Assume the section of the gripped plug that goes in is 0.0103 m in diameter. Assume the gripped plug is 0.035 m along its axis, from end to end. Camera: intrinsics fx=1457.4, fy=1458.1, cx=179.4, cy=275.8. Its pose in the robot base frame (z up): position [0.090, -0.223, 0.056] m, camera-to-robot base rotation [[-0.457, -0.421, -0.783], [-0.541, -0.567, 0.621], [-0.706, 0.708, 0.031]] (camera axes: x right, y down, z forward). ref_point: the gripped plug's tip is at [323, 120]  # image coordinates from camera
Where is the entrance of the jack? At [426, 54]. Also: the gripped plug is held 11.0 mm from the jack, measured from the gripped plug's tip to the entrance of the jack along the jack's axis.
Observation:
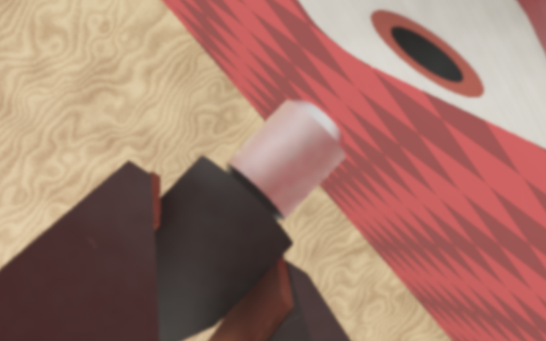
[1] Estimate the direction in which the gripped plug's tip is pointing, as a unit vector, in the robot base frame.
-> [-0.06, 0.07, -1.00]
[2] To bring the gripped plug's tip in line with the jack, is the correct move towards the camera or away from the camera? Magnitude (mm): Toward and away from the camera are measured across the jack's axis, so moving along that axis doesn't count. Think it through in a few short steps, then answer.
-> Tip at [323, 120], jack at [426, 54]
Gap along the axis ≈ 11.0 mm
Pushed straight in, it lands at [375, 52]
Its miss has a component of 29.2 px away from the camera
Scale that way ≈ 2.36 px/mm
Offset = 29.2 / 2.36 = 12.4 mm
So: Towards, 12.4 mm
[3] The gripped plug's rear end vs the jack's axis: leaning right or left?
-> Left
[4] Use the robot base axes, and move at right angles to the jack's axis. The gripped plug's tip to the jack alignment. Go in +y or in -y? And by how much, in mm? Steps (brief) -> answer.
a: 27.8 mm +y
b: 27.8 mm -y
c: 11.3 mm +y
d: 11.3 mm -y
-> Move right ≈ 5.1 mm, along [-0.60, -0.79, -0.14]
Move away from the camera ≈ -12.4 mm, along [-0.80, 0.59, 0.10]
y: 5.1 × -0.79 + -12.4 × 0.59 = -11.3 mm
So: d
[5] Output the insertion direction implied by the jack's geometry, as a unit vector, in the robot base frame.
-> [0.00, 0.17, -0.99]
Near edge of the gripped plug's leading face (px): [326, 115]
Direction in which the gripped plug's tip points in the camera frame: [0.69, -0.72, 0.05]
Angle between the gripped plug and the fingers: 72°
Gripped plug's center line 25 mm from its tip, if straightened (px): [204, 278]
